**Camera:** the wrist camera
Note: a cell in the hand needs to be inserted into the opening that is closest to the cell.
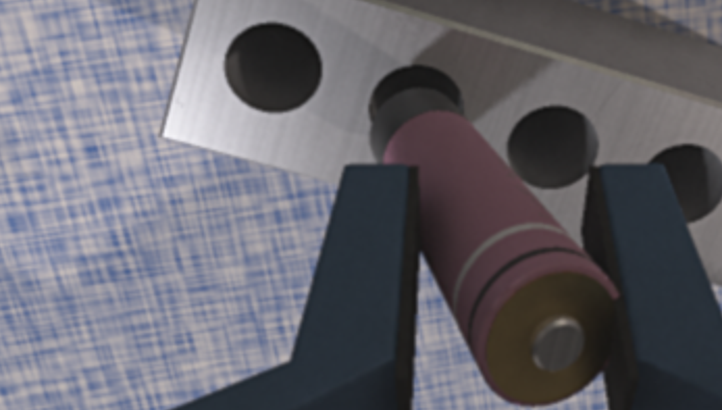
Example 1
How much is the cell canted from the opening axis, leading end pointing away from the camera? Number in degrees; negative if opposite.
5
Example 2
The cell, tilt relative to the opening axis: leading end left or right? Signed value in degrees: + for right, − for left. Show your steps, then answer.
Leading end at [415, 132]
50 mm back along its center line: [554, 338]
If it were straight, that would be at [413, 393]
The difference has a component of 140.9 px right
At about 11.24 px/mm, that's 140.9 / 11.24 = 12.5 mm
Its tail end leans asin(12.5 / 50) = 14° that way, so its leading end points left
So: -14
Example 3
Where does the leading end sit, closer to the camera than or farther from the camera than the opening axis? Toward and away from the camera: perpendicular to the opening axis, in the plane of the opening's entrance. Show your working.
Leading end at [415, 132], opening at [416, 109]
Gap along the axis ≈ 5.6 mm
Pushed straight in, it lands at [415, 116]
Its miss has a component of 7.1 px farther from the camera
Scale that way ≈ 5.85 px/mm
Offset = 7.1 / 5.85 = 1.2 mm
So: farther
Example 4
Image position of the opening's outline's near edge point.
[416, 64]
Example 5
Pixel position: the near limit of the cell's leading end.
[415, 87]
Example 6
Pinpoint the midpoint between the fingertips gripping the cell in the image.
[502, 198]
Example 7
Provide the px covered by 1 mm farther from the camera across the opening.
5.9
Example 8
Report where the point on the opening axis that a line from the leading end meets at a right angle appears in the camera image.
[416, 125]
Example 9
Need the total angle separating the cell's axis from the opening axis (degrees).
15 degrees
